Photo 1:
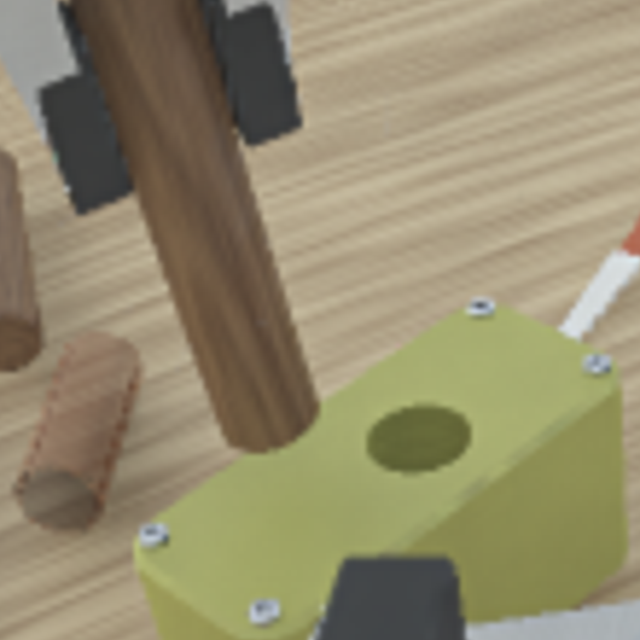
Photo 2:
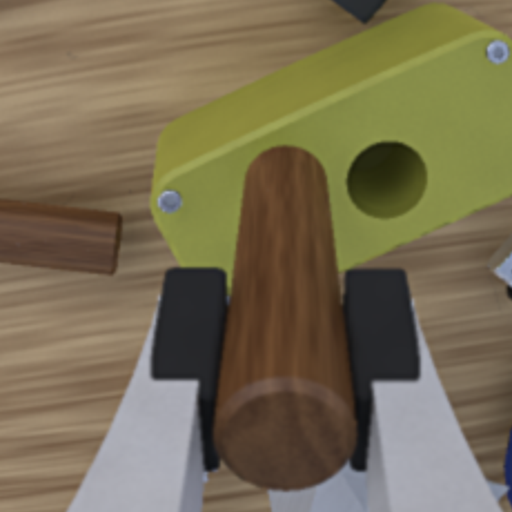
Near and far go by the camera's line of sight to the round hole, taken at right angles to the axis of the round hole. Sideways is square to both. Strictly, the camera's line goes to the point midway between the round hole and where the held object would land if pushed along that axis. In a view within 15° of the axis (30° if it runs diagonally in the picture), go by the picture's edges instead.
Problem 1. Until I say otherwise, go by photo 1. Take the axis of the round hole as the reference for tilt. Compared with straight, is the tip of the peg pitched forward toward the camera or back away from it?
The tip is pitched back away from the camera.
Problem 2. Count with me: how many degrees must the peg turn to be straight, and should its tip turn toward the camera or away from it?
2 degrees, toward the camera.
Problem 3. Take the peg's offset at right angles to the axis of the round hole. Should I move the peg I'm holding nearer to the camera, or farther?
I should move it farther.
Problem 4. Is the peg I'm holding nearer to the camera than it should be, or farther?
It's nearer than it should be.
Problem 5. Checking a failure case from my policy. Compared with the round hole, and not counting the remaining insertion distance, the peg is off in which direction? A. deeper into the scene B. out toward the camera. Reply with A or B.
B
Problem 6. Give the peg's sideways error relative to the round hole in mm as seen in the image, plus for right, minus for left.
-23.5 mm
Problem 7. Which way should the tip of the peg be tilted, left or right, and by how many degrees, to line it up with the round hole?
Left, 5 degrees
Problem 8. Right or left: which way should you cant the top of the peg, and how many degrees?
Right, 5 degrees
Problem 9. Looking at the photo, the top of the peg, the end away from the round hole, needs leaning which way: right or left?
right
